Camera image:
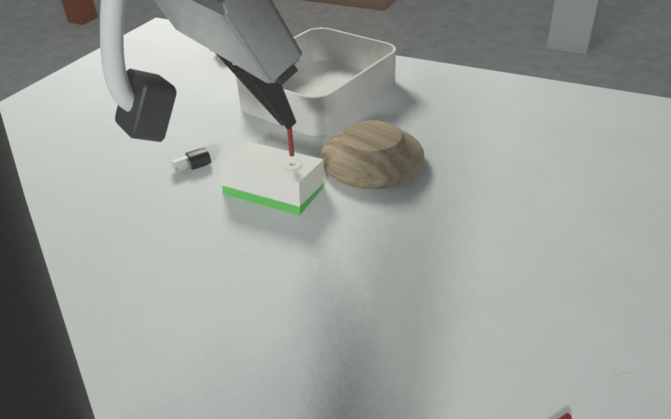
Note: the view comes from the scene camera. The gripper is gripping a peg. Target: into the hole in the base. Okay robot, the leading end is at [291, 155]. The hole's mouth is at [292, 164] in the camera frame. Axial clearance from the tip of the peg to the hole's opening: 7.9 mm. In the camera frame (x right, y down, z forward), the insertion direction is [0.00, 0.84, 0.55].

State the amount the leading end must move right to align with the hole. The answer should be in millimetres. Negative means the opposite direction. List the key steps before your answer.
Leading end at [291, 155], hole at [292, 164]
Gap along the axis ≈ 7.9 mm
Pushed straight in, it lands at [292, 164]
Its miss has a component of 0.1 px left
Scale that way ≈ 1.2 px/mm
Offset = 0.1 / 1.2 = 0.1 mm
Answer: 0.1
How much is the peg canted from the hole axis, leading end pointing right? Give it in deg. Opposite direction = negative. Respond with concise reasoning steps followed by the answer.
Leading end at [291, 155]
20 mm back along its center line: [289, 134]
If it were straight, that would be at [291, 134]
The difference has a component of 1.1 px left
At about 1.24 px/mm, that's 1.1 / 1.24 = 0.9 mm
Its tail end leans asin(0.9 / 20) = 3° that way, so its leading end points right
Answer: 3
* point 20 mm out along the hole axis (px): [291, 142]
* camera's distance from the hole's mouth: 51.6 cm
